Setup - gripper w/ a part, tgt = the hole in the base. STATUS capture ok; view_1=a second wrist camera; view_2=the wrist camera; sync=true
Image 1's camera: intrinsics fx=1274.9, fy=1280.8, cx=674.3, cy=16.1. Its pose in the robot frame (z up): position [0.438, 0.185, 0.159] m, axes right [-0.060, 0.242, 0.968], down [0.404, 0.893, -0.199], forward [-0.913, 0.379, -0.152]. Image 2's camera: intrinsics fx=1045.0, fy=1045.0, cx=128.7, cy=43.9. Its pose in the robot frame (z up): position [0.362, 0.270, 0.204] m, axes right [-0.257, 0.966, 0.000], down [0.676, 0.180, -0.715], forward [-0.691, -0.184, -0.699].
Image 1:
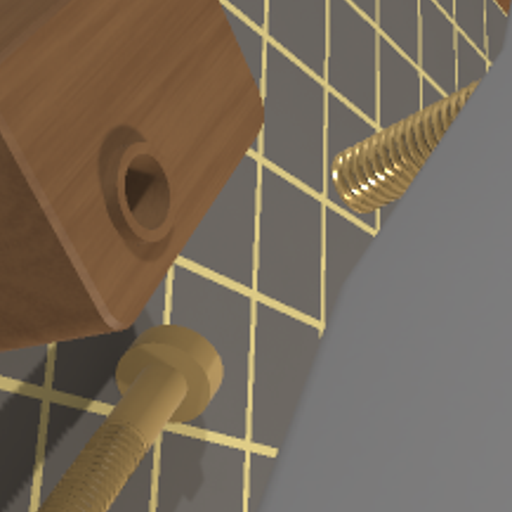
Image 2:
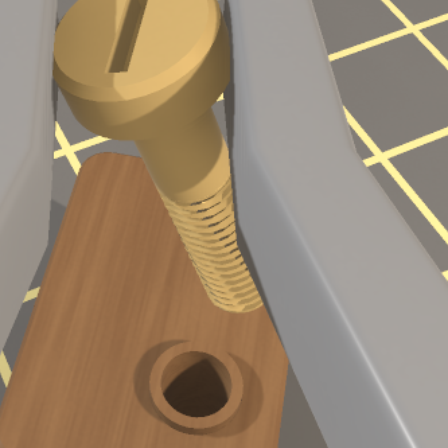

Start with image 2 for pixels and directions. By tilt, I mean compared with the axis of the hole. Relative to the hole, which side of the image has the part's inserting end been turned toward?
Right
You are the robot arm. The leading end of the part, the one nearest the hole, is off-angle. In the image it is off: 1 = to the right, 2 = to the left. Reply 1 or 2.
1
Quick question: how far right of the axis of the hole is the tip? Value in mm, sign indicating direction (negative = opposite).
+4.9
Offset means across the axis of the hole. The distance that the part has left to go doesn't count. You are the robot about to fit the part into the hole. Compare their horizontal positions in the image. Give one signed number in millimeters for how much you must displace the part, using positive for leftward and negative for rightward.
+4.9 mm
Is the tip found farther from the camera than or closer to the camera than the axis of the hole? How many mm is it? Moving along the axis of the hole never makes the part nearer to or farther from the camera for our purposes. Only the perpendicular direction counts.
0.5 mm closer
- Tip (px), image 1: (353, 183)
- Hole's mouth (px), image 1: (148, 191)
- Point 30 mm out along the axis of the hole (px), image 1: (338, 153)
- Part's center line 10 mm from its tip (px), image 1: (407, 155)
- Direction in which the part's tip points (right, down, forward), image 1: [-0.84, 0.43, 0.32]
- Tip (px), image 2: (242, 282)
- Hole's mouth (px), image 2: (196, 383)
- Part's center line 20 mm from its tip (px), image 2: (204, 195)
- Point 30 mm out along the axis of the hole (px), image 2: (206, 276)
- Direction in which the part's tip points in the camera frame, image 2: [0.31, 0.69, 0.66]
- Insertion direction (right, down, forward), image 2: [0.00, 0.72, 0.70]
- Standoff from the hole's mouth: 30.5 mm
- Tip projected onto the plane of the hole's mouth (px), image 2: (227, 391)
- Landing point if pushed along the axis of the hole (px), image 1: (161, 220)
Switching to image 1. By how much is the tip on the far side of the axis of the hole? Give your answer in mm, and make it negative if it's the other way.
+2.2
